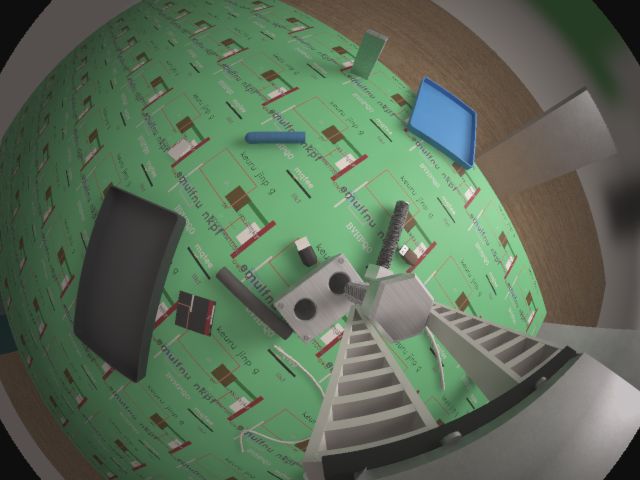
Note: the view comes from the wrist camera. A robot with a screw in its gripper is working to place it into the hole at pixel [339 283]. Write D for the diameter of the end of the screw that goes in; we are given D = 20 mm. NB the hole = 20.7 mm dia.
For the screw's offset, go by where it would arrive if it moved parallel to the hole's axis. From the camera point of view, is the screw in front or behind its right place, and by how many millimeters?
Behind, 14 mm
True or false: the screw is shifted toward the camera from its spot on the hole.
False
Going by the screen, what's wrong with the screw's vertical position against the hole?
It's low
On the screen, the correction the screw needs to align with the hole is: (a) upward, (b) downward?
(a) upward
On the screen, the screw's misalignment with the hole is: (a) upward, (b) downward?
(b) downward
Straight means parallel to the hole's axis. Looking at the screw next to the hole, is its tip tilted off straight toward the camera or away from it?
Its tip is tilted off away from the camera.
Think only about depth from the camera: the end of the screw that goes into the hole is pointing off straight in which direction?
Away from the camera
